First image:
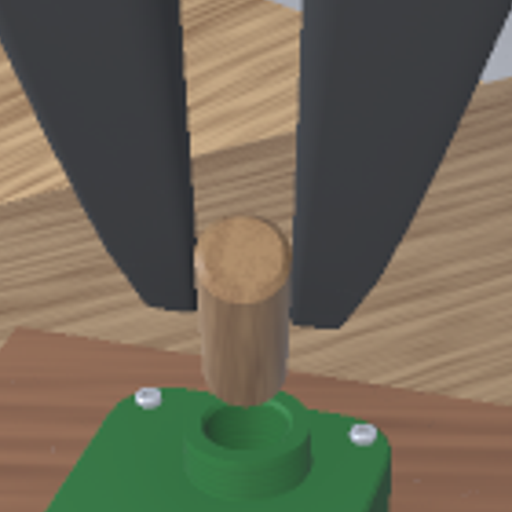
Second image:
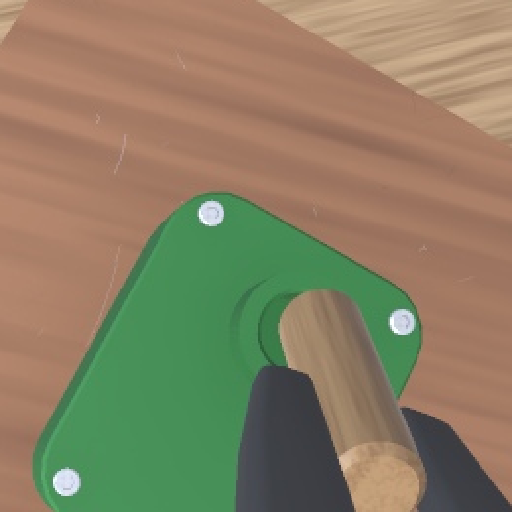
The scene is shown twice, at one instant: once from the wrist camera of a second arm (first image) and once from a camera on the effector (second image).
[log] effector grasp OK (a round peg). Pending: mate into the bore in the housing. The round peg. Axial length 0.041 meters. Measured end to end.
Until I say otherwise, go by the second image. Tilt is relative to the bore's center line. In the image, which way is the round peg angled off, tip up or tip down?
Tip up
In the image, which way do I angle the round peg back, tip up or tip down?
Tip down
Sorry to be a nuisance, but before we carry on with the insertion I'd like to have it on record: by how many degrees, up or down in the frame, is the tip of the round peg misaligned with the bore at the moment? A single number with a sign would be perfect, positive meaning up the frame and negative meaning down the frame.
+31°
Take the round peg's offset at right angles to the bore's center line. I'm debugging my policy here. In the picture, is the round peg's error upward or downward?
Upward
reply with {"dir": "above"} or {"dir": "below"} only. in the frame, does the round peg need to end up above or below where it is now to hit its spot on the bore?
{"dir": "below"}
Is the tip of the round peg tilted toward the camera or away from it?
away
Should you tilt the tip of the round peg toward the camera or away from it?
toward
